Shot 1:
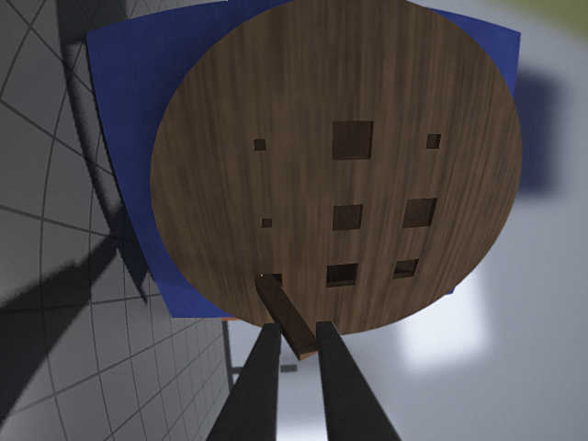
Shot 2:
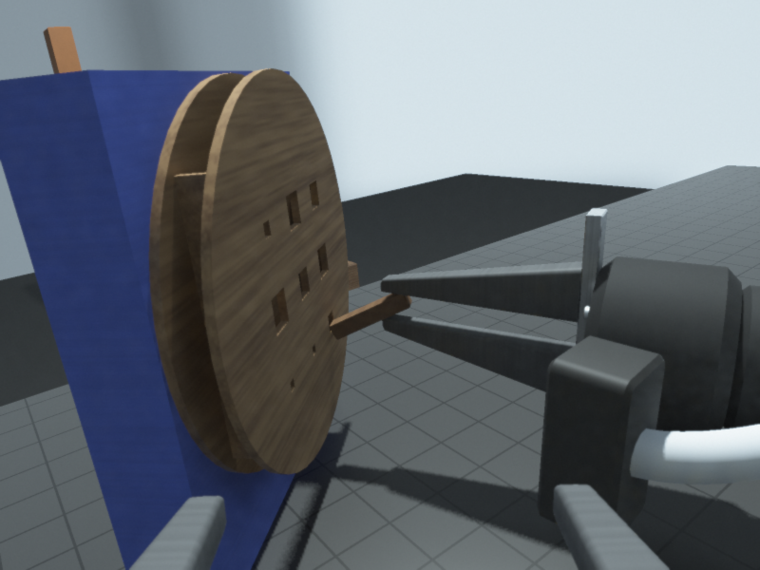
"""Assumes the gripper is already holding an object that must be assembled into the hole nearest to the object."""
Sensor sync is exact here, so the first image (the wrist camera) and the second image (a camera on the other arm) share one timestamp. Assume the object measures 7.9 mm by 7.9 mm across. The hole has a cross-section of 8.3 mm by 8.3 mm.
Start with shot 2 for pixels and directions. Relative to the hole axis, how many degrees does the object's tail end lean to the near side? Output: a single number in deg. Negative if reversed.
10.2
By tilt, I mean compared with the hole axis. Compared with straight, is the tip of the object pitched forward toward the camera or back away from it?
The tip is pitched back away from the camera.
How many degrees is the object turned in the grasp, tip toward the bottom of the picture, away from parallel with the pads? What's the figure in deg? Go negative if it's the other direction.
26.5
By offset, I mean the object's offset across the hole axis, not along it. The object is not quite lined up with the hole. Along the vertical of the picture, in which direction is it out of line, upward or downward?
Downward
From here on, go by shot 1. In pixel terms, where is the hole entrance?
(272, 281)
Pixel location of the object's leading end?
(263, 281)
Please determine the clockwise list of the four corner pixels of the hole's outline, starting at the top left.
(262, 275), (281, 273), (282, 286), (264, 287)
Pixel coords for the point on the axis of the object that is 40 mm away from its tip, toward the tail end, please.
(307, 349)
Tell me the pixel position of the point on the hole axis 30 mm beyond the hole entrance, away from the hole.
(274, 336)
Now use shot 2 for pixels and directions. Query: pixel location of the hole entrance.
(331, 321)
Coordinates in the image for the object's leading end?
(334, 330)
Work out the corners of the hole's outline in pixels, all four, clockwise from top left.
(332, 310), (334, 325), (330, 332), (328, 317)
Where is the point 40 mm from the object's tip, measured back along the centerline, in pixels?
(405, 298)
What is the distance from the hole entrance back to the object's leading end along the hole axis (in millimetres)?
1.6 mm
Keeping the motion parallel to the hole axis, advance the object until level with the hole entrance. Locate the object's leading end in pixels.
(331, 330)
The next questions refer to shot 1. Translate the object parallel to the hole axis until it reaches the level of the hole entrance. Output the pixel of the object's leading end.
(263, 279)
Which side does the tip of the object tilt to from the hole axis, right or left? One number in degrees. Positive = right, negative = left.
-23.2
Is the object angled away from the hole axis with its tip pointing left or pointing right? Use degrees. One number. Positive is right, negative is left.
-23.2
